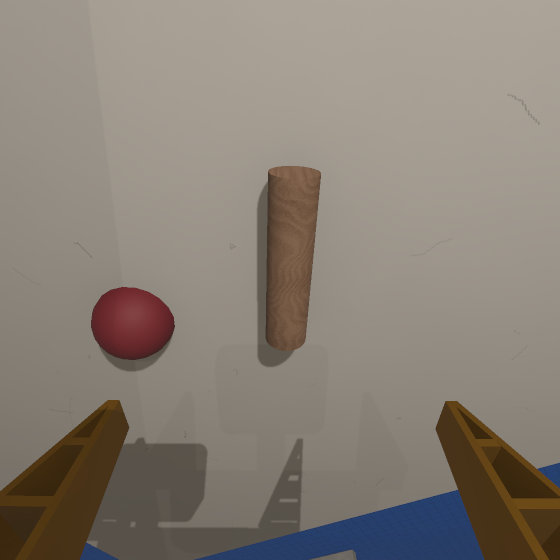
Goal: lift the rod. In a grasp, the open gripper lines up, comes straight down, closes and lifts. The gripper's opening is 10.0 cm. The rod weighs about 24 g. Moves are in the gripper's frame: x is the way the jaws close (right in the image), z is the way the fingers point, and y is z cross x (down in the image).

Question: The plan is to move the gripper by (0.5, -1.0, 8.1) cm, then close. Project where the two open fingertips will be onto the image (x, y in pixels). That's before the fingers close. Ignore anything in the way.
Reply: (192, 264) and (391, 264)

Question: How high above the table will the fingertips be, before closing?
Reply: 1.3 cm

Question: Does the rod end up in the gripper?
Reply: Yes.

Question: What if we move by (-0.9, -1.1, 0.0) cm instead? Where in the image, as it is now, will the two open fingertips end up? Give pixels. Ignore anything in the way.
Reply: (84, 389) and (418, 390)

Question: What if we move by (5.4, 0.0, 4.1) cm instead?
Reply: (291, 331) and (530, 331)

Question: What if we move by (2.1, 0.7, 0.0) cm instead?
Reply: (194, 429) and (499, 430)

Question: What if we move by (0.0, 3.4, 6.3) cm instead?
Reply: (187, 353) and (377, 354)

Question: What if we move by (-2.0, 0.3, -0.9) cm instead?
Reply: (48, 444) and (381, 446)

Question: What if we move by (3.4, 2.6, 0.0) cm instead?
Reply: (237, 462) and (519, 463)

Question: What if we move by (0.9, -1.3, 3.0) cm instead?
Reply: (173, 321) and (441, 322)

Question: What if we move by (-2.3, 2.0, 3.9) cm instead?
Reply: (118, 369) and (342, 370)
